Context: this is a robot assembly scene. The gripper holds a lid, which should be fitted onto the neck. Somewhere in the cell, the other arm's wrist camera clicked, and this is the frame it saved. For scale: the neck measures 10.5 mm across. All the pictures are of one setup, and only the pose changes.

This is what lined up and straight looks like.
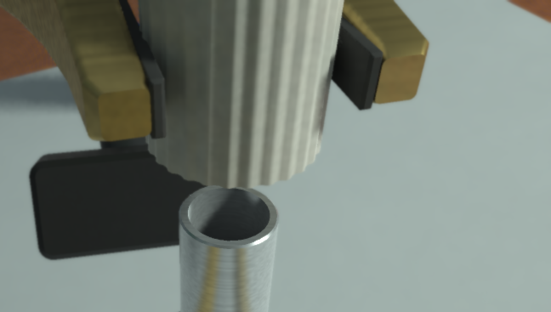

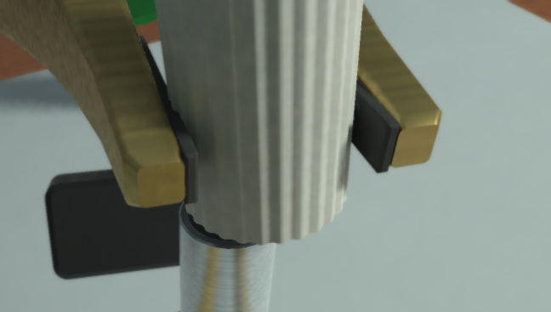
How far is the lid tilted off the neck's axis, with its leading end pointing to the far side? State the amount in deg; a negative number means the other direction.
2
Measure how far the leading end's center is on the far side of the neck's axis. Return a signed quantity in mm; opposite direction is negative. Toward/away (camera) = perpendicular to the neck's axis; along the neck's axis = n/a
0.4
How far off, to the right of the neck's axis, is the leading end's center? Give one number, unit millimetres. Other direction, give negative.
3.3
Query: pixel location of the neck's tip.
(228, 212)

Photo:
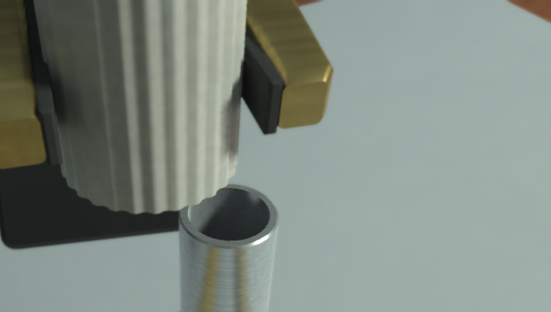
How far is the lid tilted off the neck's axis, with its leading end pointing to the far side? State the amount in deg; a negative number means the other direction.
0
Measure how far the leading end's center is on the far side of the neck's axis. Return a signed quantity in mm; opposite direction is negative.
-1.7
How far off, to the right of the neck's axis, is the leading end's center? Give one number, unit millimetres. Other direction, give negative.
-7.8
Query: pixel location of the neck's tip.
(228, 212)

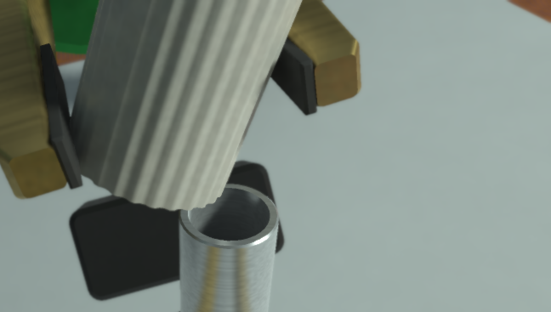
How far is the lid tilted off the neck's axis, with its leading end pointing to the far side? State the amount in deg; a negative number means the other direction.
-8
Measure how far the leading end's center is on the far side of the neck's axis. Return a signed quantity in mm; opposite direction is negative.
1.2
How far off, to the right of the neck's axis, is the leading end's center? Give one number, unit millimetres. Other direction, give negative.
-8.5
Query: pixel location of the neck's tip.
(228, 212)

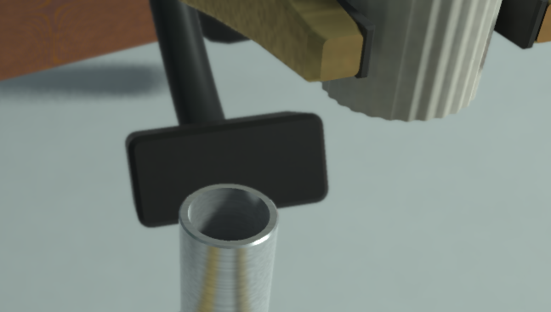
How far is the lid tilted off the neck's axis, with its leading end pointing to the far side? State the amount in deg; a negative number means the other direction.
1
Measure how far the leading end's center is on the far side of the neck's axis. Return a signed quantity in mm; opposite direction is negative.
15.8
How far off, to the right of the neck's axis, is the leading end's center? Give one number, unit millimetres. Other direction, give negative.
15.3
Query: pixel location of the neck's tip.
(228, 212)

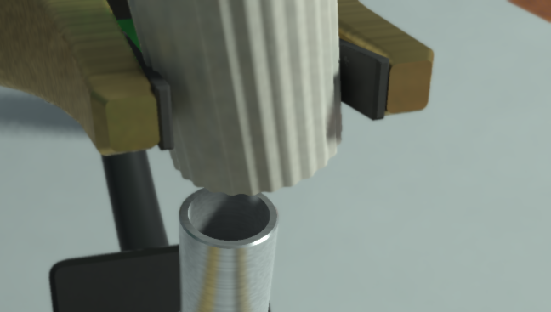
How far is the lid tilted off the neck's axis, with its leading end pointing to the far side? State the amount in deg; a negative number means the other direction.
4
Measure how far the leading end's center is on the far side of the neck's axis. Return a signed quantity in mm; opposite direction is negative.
0.8
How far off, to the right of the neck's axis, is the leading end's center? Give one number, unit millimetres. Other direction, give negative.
2.1
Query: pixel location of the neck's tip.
(228, 212)

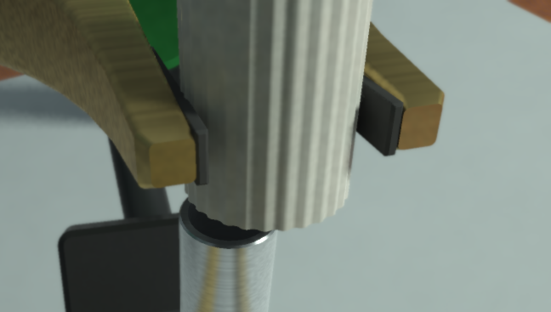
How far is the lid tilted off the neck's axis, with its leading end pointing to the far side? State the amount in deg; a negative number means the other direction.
-6
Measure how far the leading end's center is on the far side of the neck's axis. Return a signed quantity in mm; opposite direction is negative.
0.9
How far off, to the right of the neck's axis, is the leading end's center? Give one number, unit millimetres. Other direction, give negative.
3.5
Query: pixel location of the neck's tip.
(228, 212)

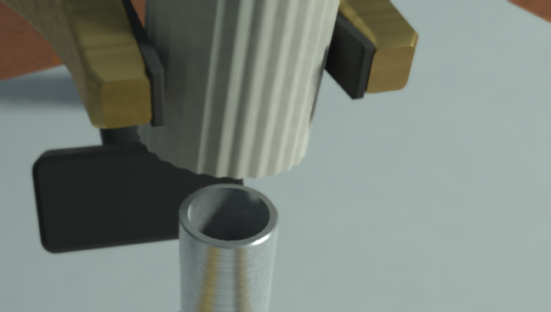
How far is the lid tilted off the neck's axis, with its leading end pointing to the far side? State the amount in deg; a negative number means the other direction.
-7
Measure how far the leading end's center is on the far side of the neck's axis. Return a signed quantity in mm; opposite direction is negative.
1.6
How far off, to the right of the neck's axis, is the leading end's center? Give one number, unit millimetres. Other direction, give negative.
-1.1
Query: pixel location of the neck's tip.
(228, 212)
